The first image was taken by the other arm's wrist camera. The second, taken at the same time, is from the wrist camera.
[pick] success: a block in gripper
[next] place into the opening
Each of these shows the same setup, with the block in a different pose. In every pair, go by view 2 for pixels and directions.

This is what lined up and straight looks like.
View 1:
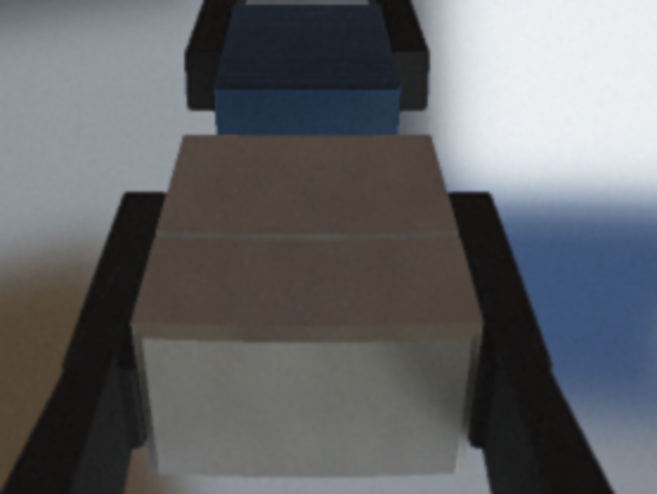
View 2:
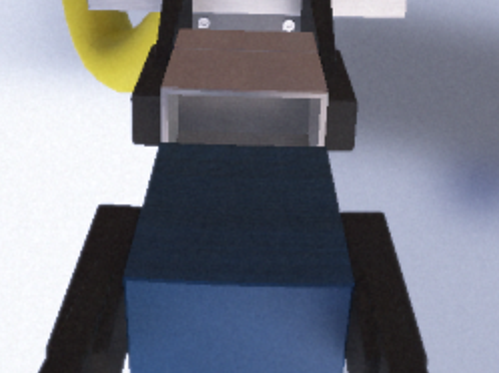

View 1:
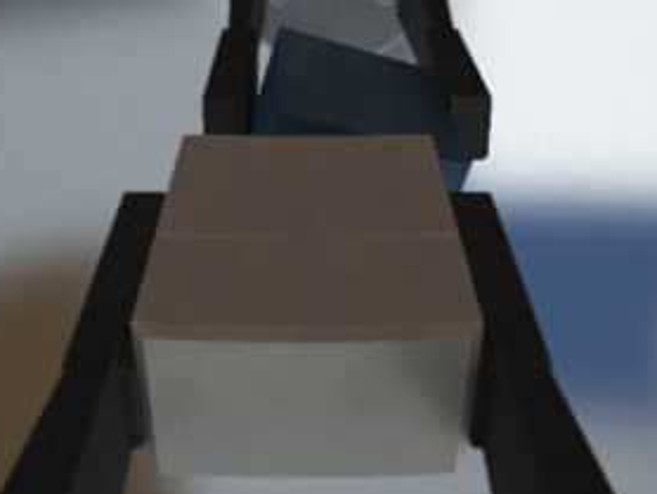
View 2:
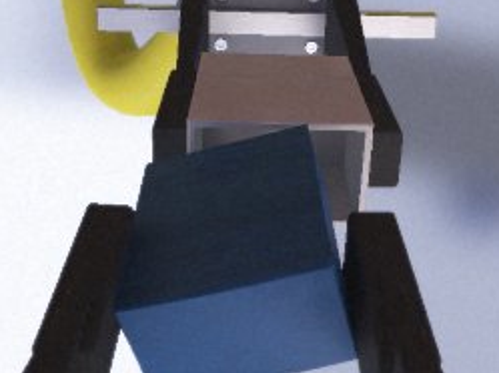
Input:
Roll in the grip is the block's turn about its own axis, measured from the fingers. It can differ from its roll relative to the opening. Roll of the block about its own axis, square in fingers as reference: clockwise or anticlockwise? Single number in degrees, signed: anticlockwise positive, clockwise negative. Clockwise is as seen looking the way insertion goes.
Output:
17
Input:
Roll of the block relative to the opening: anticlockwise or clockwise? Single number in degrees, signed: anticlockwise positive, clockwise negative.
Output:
17
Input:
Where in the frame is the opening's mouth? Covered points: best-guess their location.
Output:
(278, 176)
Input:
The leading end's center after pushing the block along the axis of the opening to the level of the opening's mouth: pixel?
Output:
(239, 176)
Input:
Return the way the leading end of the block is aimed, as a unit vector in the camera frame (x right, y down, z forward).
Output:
[0.00, -0.25, 0.97]

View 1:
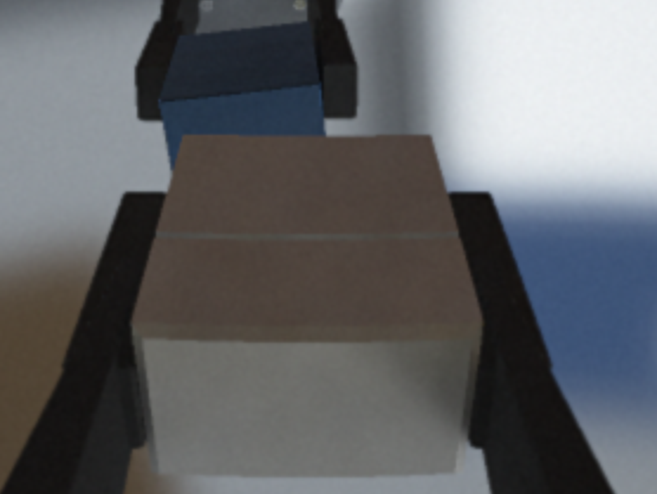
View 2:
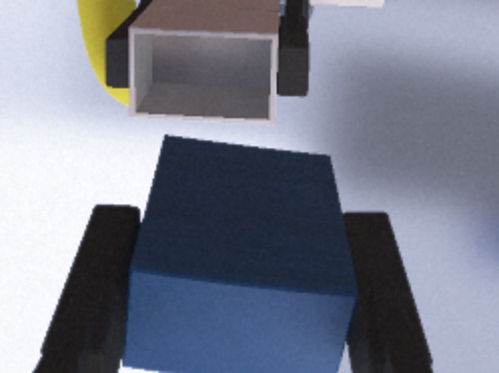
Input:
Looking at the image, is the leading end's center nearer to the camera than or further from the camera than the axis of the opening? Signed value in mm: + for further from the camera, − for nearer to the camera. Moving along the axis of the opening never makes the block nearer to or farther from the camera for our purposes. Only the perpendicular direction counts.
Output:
7
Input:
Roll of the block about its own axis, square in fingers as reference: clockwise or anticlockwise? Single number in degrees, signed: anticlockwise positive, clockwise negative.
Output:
-6
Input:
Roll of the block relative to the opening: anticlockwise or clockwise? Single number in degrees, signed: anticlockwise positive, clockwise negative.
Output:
-6
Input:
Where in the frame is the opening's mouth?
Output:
(202, 77)
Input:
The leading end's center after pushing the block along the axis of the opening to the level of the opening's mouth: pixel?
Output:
(251, 116)
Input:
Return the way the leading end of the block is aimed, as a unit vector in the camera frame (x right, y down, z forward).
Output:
[0.02, -0.23, 0.97]

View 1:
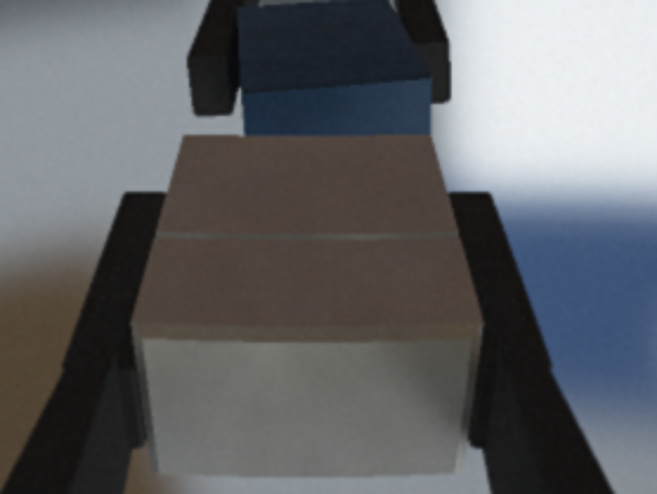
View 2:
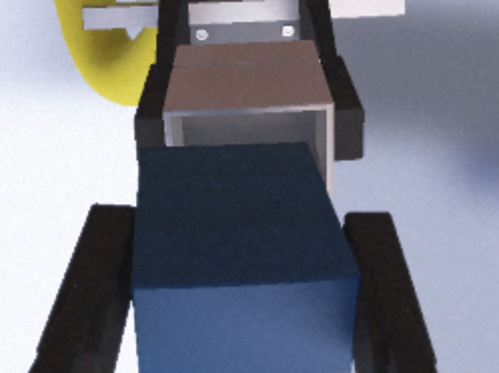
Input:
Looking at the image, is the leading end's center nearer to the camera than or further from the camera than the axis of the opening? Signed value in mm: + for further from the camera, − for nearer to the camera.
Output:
-2
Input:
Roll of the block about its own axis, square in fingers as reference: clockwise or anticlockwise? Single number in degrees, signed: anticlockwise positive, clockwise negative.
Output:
1
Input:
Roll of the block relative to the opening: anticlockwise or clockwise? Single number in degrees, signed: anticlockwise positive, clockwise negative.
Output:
-3
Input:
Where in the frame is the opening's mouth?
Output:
(250, 156)
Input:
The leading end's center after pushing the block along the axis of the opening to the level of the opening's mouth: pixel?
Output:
(225, 147)
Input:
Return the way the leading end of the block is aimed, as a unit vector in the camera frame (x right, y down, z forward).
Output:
[-0.09, -0.23, 0.97]
